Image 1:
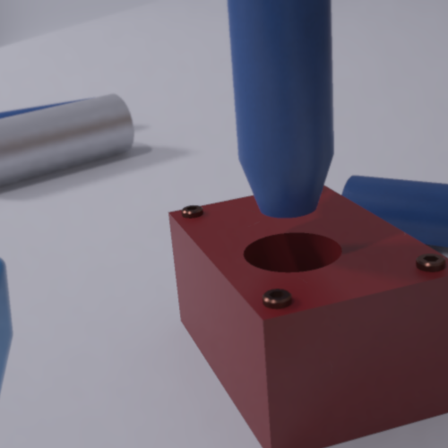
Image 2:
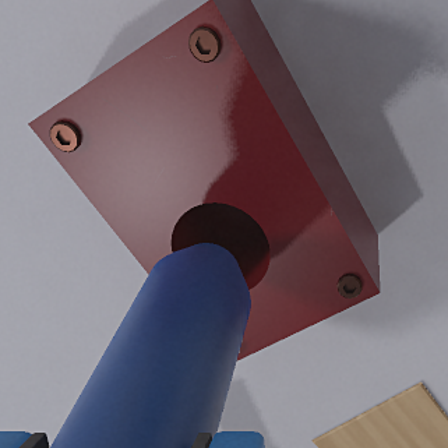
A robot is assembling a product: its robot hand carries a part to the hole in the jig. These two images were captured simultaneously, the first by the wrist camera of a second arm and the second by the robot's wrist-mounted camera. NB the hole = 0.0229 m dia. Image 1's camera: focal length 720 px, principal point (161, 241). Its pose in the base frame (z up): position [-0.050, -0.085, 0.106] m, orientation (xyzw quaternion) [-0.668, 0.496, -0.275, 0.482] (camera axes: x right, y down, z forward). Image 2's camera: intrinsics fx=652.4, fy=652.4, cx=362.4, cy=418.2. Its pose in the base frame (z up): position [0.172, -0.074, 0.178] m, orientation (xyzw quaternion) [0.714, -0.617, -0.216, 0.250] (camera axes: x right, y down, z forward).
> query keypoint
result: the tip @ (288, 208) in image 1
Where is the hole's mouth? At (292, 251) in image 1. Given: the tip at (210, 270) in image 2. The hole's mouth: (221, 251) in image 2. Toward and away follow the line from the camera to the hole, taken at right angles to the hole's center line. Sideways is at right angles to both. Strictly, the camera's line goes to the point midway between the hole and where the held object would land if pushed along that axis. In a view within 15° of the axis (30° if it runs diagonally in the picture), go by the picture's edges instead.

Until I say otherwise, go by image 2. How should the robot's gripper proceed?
It's lined up and straight, so push it straight in.
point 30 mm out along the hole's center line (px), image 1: (286, 126)
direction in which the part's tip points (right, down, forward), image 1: [0.11, 0.92, 0.38]
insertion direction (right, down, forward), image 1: [0.11, 0.92, 0.39]
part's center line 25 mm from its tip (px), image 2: (186, 329)
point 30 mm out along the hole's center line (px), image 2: (195, 315)
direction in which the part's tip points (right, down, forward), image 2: [0.00, -0.62, 0.78]
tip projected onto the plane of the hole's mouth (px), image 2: (218, 250)
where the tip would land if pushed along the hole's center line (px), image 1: (290, 250)
